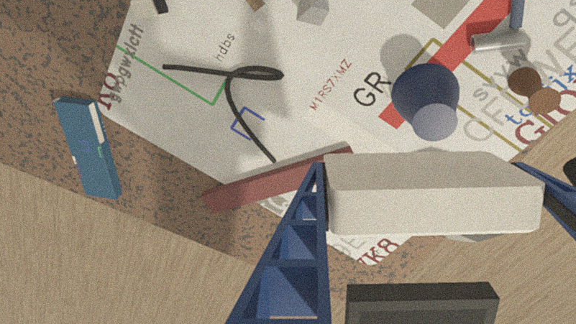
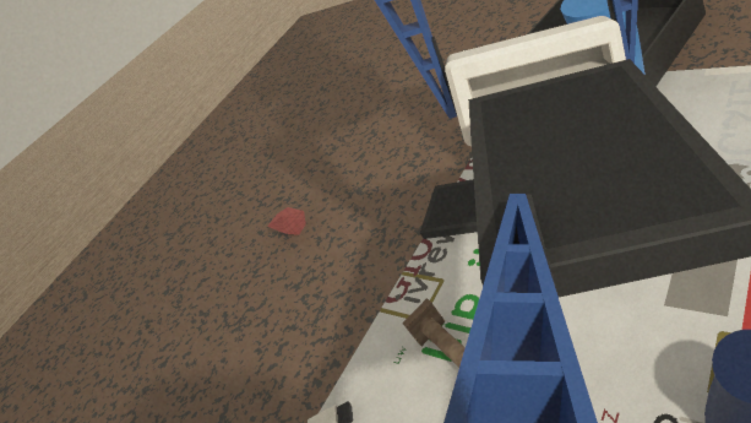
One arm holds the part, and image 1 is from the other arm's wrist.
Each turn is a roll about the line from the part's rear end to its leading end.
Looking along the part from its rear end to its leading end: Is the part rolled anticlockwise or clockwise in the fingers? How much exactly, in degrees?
Anticlockwise, 16°
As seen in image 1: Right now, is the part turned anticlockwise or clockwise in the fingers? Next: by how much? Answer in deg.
Clockwise, 16°
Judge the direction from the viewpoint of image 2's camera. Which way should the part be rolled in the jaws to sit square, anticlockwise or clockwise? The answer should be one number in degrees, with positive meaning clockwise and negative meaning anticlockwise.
16
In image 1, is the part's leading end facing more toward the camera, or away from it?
Toward
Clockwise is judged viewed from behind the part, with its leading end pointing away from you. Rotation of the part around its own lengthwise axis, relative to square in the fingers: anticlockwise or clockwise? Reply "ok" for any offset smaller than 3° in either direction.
Anticlockwise
